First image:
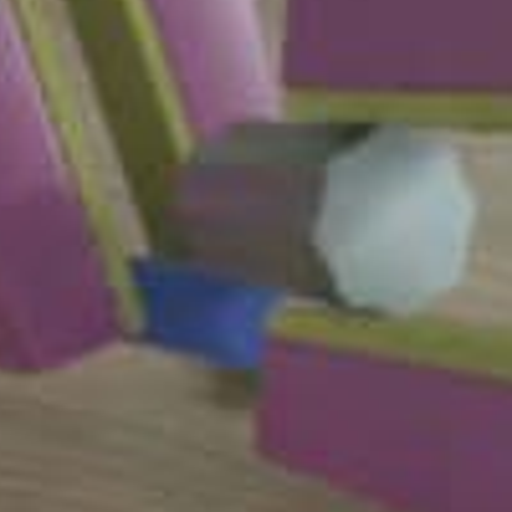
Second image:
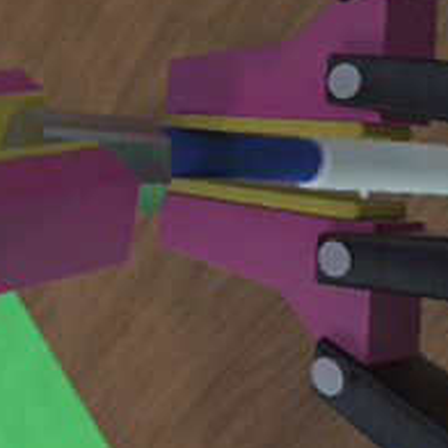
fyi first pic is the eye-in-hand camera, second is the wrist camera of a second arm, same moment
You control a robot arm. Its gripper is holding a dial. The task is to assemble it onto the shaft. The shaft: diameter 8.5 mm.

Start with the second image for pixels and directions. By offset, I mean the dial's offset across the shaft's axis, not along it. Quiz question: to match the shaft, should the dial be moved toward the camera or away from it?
Away from it
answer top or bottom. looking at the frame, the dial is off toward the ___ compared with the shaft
bottom
